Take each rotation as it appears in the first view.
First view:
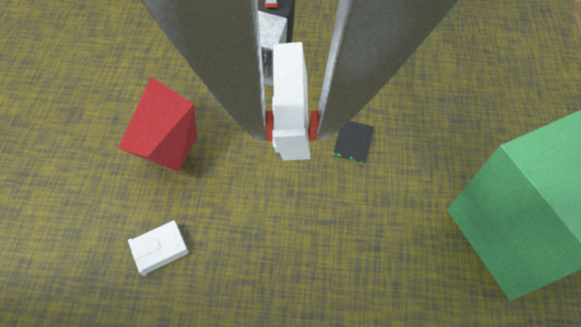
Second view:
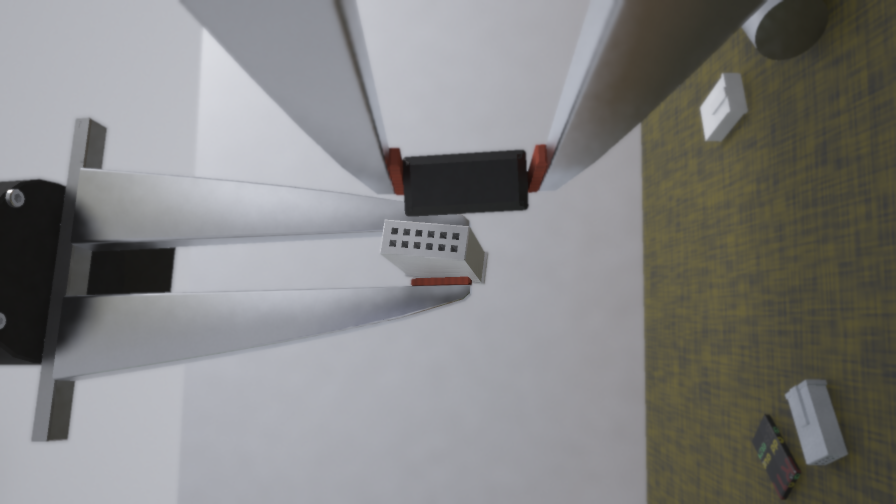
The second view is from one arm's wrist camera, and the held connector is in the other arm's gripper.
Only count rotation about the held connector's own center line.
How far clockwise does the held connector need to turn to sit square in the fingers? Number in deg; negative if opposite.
7
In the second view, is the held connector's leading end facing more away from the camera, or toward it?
Toward
